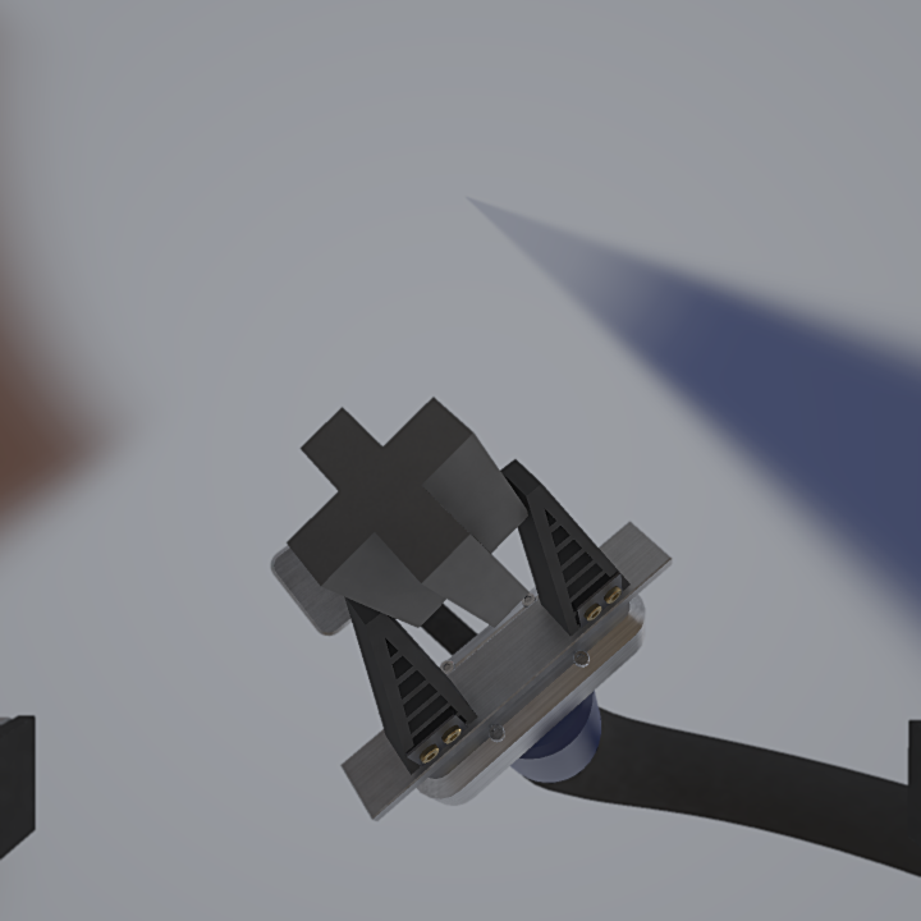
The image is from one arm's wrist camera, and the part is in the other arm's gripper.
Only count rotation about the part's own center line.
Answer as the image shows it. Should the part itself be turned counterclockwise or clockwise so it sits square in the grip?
Clockwise

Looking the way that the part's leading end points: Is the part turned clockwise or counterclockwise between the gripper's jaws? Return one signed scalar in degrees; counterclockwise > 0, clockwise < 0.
-3.3

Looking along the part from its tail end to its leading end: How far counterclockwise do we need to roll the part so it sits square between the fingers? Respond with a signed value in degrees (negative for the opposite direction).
+3.3

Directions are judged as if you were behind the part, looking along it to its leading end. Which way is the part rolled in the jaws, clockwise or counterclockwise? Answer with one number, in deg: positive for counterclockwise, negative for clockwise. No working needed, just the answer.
-3.3
